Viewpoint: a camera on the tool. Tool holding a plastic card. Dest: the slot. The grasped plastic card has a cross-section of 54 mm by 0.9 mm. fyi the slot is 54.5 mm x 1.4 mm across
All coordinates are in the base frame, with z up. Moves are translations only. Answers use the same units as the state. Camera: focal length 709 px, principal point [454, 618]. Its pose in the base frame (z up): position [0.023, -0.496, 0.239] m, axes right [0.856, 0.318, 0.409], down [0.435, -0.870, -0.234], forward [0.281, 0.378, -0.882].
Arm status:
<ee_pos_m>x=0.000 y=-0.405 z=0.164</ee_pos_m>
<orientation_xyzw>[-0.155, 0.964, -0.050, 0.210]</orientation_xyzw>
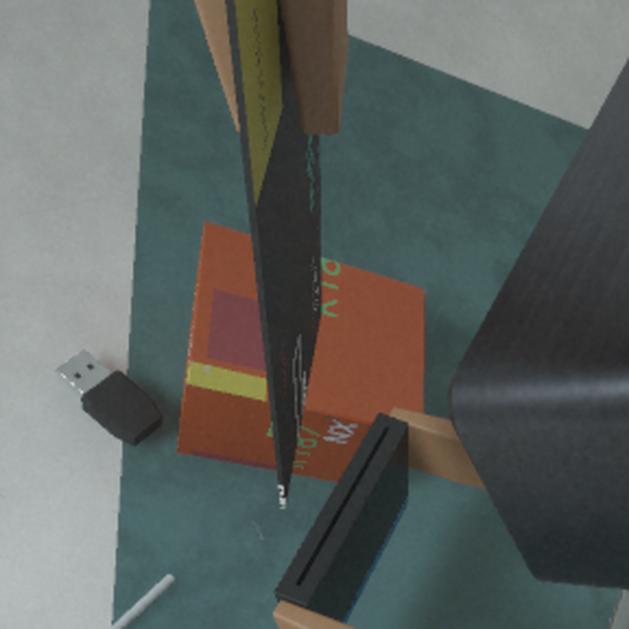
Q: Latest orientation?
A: [-0.155, 0.964, -0.050, 0.210]
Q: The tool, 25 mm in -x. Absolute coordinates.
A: x=-0.025 y=-0.405 z=0.164
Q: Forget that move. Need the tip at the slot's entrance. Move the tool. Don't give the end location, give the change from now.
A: x=0.020 y=0.001 z=-0.033
